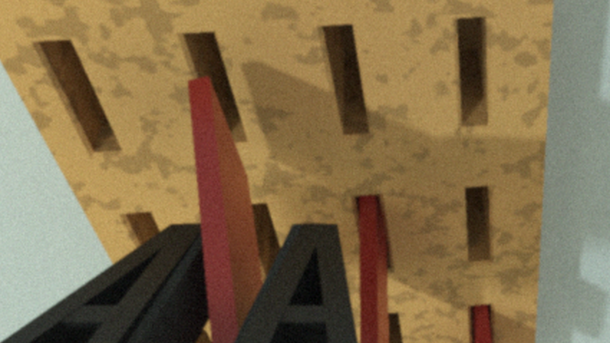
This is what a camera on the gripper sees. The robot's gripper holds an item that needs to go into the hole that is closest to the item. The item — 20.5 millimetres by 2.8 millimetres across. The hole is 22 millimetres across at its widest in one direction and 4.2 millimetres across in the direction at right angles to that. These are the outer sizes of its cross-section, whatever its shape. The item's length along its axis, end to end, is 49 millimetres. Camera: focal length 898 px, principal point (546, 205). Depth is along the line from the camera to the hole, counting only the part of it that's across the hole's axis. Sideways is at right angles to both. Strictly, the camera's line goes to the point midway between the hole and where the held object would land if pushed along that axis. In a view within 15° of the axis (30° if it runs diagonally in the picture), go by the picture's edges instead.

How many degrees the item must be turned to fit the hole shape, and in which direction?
2° clockwise
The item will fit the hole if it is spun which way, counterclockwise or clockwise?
clockwise
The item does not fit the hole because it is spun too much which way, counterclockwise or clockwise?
counterclockwise
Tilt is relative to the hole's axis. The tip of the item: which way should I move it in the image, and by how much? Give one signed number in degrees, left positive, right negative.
-9°
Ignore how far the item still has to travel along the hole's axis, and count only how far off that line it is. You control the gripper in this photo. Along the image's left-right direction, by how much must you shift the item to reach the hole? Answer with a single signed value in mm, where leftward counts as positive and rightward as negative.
+1 mm
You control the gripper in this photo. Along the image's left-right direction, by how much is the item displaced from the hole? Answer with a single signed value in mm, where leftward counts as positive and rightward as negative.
-1 mm
